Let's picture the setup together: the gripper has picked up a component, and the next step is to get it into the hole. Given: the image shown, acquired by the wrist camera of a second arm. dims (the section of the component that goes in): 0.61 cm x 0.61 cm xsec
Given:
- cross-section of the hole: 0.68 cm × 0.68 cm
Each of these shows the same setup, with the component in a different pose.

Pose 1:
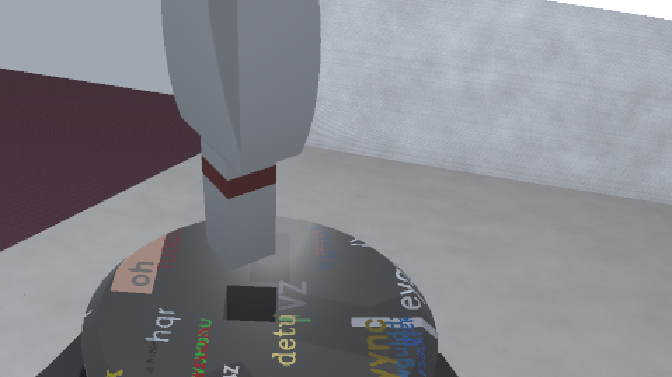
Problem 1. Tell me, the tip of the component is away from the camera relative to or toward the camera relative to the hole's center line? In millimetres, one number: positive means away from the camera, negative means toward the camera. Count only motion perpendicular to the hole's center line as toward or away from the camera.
0

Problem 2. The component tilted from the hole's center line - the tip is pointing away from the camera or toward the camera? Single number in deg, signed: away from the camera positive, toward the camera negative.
1

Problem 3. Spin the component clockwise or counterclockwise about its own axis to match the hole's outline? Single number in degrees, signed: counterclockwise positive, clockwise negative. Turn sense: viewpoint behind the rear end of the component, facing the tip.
-33
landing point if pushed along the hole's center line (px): [240, 303]

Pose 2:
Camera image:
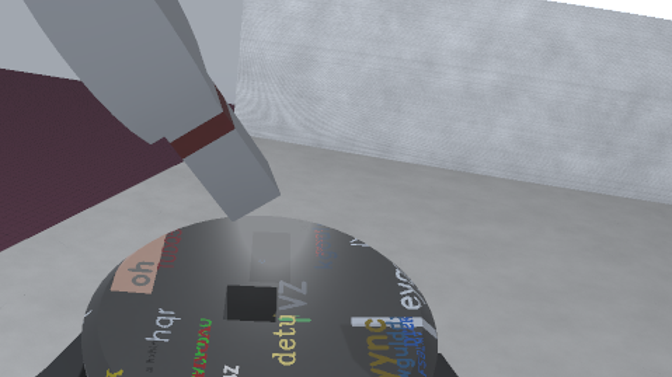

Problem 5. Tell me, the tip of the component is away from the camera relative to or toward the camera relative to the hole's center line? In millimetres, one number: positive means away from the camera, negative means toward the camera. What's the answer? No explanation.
-2

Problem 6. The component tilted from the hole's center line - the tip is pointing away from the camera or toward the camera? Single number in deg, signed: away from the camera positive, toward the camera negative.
11

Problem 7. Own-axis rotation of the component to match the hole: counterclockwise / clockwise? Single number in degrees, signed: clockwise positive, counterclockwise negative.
14
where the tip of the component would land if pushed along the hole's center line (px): [248, 313]

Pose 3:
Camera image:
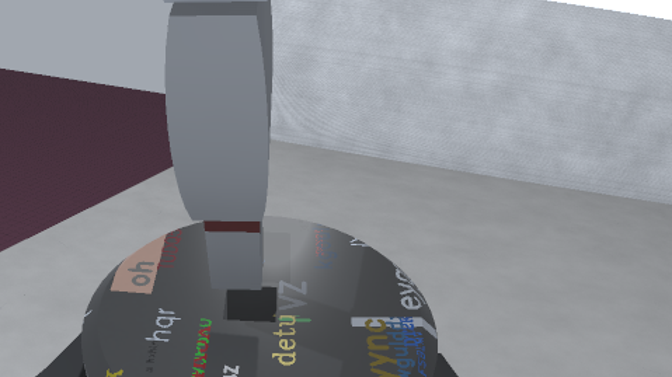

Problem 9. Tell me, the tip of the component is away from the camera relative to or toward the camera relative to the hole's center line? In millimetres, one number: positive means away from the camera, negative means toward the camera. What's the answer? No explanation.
0

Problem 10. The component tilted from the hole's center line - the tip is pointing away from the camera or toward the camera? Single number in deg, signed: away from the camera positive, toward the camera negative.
9

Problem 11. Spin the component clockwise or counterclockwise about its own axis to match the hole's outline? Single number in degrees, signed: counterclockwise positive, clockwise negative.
0
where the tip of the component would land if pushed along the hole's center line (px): [237, 302]

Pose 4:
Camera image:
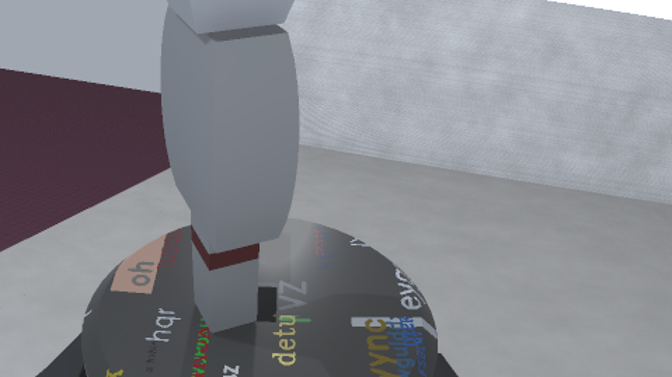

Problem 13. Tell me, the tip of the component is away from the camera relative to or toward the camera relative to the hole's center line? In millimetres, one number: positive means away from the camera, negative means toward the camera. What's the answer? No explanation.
-2

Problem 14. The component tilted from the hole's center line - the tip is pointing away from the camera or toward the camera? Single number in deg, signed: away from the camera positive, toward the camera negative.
0

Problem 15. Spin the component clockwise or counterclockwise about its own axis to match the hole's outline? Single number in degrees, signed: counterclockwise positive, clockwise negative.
-26
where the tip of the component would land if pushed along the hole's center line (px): [225, 313]

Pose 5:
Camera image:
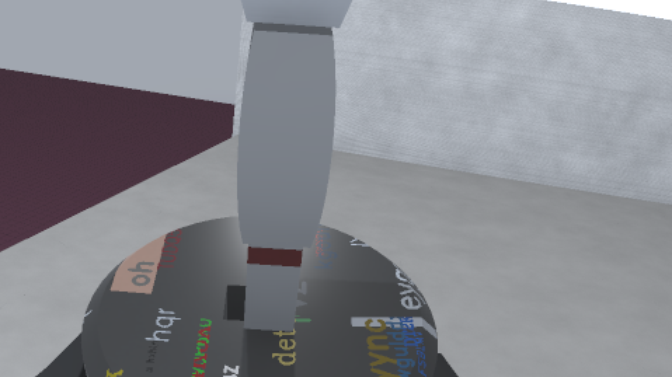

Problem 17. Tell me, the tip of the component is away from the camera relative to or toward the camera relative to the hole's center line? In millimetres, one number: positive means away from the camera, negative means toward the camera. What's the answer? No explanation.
-2

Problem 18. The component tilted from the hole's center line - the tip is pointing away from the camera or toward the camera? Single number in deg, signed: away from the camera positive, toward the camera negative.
-2

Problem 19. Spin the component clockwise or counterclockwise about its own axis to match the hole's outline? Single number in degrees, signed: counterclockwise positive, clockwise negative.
0
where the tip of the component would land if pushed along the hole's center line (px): [268, 316]
